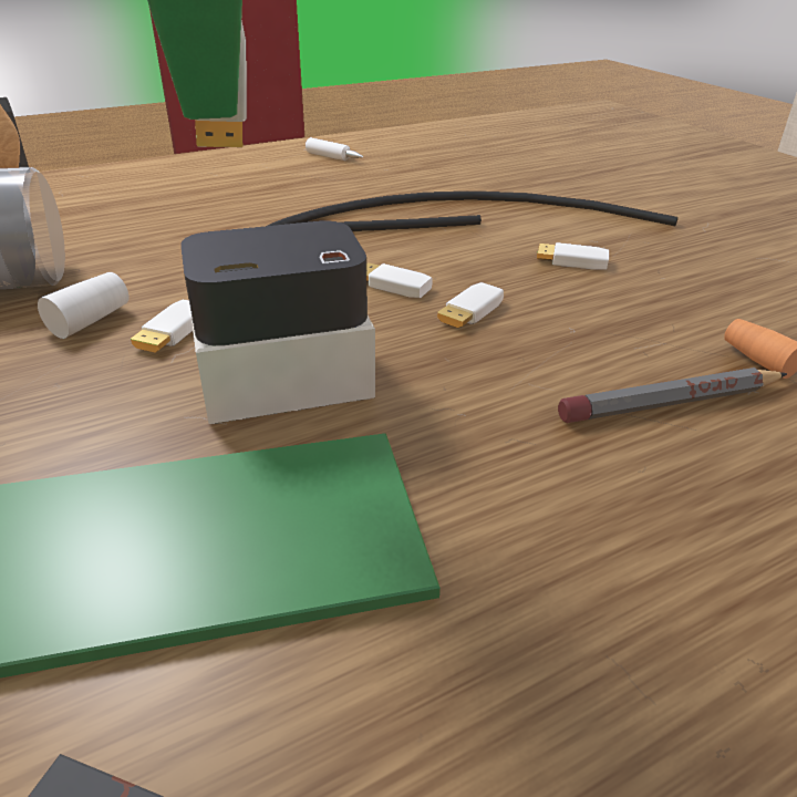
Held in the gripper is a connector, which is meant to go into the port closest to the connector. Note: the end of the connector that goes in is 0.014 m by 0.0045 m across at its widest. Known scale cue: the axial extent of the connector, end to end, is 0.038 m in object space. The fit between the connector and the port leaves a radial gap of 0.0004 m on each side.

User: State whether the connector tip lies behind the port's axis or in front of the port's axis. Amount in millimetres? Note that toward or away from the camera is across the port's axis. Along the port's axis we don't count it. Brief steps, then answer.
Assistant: Tip at (219, 144), port at (236, 267)
Gap along the axis ≈ 40.4 mm
Pushed straight in, it lands at (235, 262)
Its miss has a component of 4.7 px away from the viewer
Scale that way ≈ 1.2 px/mm
Offset = 4.7 / 1.2 = 3.9 mm
So: 3.9 mm behind

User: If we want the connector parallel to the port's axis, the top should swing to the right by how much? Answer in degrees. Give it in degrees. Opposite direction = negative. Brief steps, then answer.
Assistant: Tip at (219, 144)
10 mm back along its center line: (218, 112)
If it were straight, that would be at (215, 110)
The difference has a component of 2.9 px to the right
At about 3.33 px/mm, that's 2.9 / 3.33 = 0.9 mm
Its top leans asin(0.9 / 10) = 5° that way, so its tip points to the left
So: -5

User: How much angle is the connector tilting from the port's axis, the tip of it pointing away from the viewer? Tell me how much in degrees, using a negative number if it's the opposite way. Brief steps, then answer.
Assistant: If it were straight, the connector would be seen about 75° from end-on
It's seen about 64° from end-on
Its top leans 75 - 64 = 11° toward the viewer, so its tip points away from the viewer
So: 11

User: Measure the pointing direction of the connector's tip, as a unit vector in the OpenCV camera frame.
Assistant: [-0.14, 0.70, 0.70]
